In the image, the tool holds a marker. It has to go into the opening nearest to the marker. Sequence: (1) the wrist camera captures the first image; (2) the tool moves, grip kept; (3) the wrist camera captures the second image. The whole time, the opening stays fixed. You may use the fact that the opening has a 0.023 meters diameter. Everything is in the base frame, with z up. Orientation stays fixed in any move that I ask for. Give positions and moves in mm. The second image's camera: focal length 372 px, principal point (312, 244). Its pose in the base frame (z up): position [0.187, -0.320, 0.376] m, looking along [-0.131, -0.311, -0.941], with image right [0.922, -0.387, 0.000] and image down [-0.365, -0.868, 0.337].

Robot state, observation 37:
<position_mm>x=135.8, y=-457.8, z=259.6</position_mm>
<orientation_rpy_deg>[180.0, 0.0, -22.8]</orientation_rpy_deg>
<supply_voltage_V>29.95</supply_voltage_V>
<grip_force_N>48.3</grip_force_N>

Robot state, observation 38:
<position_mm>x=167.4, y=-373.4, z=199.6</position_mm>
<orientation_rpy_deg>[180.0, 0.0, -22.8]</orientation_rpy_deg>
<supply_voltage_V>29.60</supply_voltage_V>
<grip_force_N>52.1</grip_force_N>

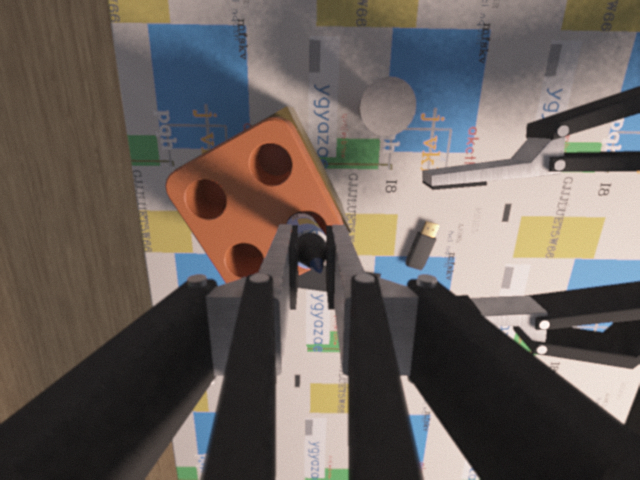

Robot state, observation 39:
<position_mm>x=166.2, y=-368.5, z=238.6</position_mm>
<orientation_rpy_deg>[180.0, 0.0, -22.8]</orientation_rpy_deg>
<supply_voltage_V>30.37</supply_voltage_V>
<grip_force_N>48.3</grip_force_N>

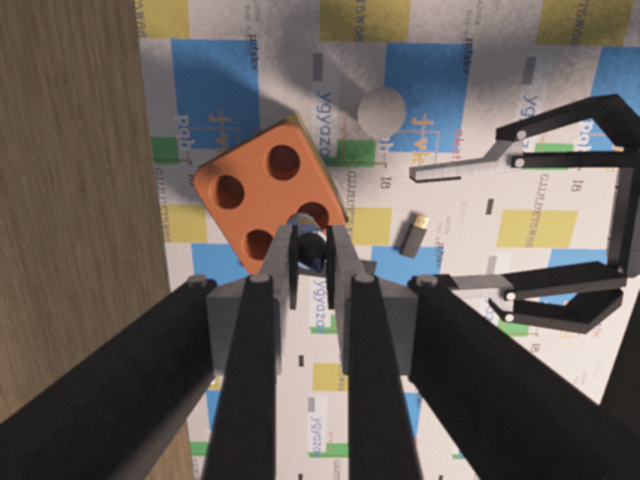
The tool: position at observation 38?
x=167.4, y=-373.4, z=199.6
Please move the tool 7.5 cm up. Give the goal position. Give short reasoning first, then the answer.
Now at x=166.2, y=-368.5, z=238.6
Move by x=0.0, y=0.0, z=75.0
x: 166.2 + 0.0 = 166.2
y: -368.5 + 0.0 = -368.5
z: 238.6 + 75.0 = 313.6
Answer: x=166.2, y=-368.5, z=313.6
